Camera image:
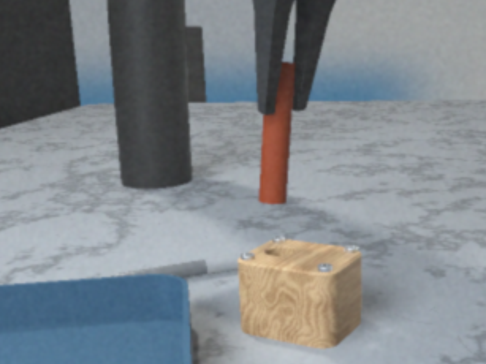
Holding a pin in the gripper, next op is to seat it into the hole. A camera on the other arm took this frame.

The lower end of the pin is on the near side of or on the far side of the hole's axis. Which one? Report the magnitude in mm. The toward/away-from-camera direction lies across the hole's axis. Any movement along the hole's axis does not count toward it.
Can't tell exactly from this view: somewhere between 2.0 mm to the far side and 13.0 mm to the far side. A closer look or another angle would help.
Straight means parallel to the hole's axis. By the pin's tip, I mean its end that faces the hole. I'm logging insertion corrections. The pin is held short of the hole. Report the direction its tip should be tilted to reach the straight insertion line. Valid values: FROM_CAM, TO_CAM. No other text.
FROM_CAM
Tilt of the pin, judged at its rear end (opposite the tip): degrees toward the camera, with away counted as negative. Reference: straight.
-4°
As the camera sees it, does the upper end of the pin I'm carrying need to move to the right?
No
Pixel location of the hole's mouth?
(280, 250)
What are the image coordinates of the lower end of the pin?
(272, 201)
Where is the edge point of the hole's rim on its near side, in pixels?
(280, 255)
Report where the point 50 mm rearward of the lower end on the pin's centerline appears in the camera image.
(279, 91)
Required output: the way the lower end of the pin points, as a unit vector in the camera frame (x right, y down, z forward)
[-0.07, 0.98, 0.21]
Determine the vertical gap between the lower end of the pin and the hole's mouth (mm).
22.0 mm
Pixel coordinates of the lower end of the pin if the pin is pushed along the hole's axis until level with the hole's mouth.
(274, 247)
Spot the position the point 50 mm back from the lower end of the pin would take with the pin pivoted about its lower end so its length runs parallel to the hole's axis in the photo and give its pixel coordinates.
(269, 91)
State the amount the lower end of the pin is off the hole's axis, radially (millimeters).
6.9 mm
